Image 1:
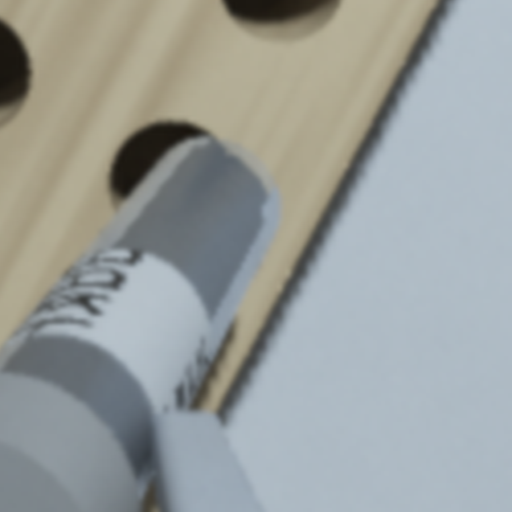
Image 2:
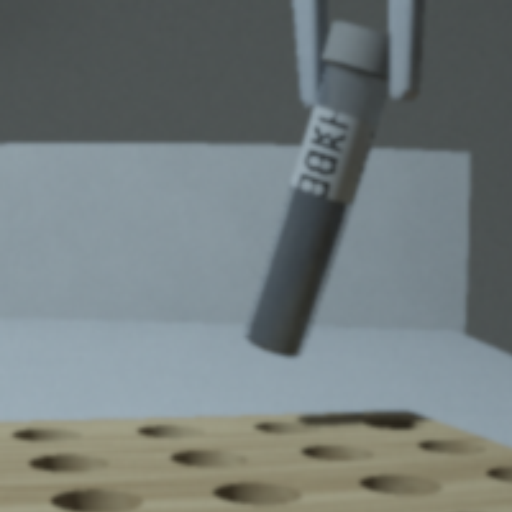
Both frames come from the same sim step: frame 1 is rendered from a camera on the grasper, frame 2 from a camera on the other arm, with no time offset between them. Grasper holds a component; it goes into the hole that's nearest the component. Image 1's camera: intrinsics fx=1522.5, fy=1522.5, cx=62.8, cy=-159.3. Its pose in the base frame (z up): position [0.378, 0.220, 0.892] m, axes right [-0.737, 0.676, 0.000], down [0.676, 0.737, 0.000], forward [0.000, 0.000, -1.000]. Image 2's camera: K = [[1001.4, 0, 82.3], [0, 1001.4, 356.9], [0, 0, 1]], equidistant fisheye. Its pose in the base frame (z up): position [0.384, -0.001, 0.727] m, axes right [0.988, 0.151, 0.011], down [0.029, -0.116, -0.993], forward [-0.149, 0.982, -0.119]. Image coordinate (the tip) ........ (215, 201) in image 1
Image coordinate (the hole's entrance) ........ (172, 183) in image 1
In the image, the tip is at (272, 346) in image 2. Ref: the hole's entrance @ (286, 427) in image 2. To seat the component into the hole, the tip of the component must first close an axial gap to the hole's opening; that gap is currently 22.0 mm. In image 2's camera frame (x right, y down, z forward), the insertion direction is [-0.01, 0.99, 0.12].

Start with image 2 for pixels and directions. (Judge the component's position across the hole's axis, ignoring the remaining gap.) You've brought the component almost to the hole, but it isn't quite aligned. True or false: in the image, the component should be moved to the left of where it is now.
False
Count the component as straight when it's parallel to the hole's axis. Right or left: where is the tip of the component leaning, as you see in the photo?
left
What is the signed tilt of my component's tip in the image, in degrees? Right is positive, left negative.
-16°
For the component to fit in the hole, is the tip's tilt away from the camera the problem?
Yes
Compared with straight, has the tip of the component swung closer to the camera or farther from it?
farther
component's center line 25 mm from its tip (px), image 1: (169, 270)
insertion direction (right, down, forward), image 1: [0.00, 0.00, 1.00]
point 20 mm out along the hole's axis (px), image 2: (289, 354)
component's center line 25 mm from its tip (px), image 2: (301, 258)
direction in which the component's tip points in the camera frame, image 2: [-0.26, 0.92, 0.29]
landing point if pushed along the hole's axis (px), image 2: (269, 426)
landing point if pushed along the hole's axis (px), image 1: (199, 164)
